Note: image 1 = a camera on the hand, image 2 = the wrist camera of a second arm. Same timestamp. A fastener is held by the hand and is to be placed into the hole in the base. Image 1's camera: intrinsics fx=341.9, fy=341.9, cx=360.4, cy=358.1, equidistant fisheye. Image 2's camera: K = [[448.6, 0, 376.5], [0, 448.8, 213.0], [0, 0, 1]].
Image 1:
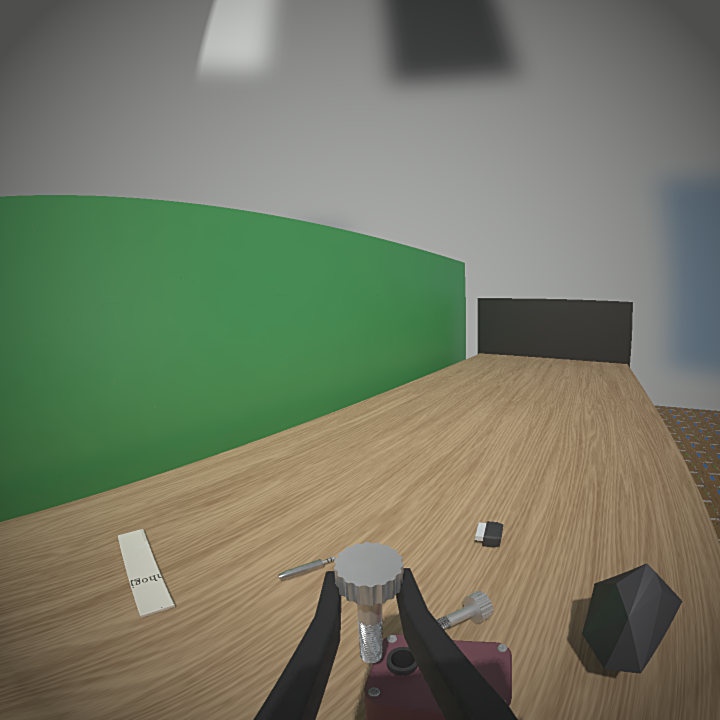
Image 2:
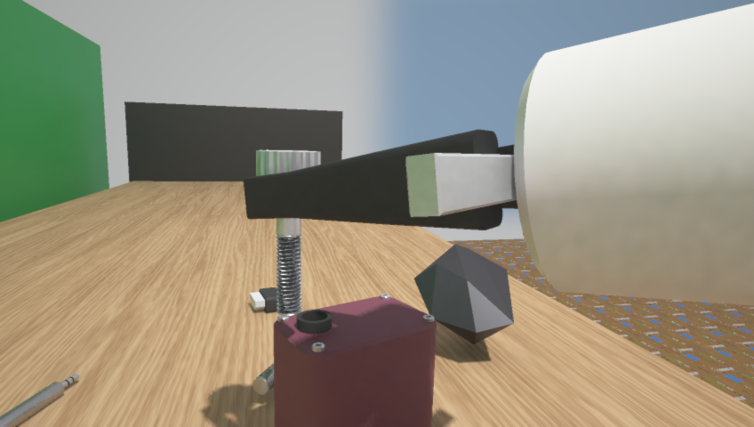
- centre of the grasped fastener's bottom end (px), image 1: [371, 655]
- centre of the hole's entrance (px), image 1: [402, 658]
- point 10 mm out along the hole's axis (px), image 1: [403, 648]
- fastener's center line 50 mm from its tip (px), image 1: [369, 588]
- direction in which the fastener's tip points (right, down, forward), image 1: [0.03, 0.99, 0.15]
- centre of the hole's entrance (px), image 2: [314, 315]
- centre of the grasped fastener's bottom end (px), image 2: [289, 312]
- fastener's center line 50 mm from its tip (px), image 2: [288, 187]
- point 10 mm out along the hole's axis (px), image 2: [314, 293]
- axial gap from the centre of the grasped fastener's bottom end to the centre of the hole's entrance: 6.2 mm
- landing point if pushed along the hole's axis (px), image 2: [289, 326]
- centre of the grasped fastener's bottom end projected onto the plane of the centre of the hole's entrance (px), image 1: [371, 661]

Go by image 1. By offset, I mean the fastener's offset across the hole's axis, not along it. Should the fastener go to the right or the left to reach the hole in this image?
The right

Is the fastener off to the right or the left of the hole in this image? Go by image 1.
The left

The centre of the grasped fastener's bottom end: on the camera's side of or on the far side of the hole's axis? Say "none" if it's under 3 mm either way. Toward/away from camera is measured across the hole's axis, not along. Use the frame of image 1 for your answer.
none

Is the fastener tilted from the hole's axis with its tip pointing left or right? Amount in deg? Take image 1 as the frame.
0 degrees

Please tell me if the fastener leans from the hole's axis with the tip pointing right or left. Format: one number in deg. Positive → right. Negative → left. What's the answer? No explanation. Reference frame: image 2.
0
